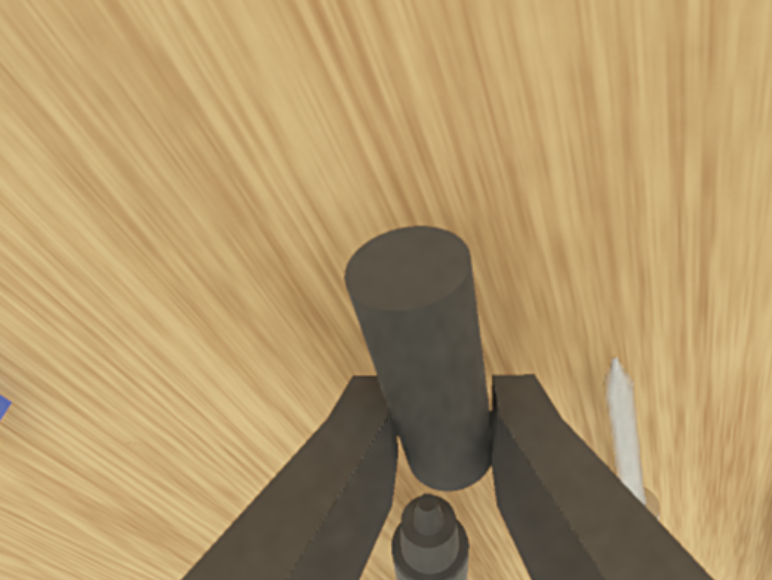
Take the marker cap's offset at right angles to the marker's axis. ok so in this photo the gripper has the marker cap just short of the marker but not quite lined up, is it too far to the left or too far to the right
too far to the right
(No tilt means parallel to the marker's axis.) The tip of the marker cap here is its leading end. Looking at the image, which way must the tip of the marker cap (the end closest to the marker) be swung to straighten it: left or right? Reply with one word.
left
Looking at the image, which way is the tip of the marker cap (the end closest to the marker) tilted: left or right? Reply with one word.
right
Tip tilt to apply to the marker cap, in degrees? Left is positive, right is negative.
+7.1°
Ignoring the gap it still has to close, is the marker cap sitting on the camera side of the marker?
No
